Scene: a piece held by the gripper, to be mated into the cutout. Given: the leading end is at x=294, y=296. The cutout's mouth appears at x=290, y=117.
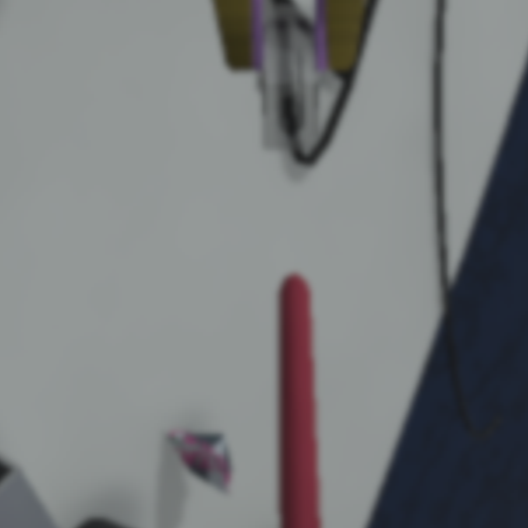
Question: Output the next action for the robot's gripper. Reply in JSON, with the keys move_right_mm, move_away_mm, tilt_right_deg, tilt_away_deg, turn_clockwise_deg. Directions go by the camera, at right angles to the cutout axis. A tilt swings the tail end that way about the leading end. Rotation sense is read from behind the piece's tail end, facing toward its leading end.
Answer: {"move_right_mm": 0.0, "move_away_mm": 0.0, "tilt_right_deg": 0, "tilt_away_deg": 0, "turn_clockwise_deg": 0}
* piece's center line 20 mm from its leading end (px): x=296, y=393
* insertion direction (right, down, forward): [-0.03, -0.35, 0.93]
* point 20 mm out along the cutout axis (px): x=292, y=174
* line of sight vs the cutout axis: 25°
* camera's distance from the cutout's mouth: 20.8 cm
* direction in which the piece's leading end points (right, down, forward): [-0.03, -0.35, 0.93]
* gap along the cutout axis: 52.6 mm
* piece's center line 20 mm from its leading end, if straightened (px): x=296, y=393
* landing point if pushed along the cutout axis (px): x=290, y=117
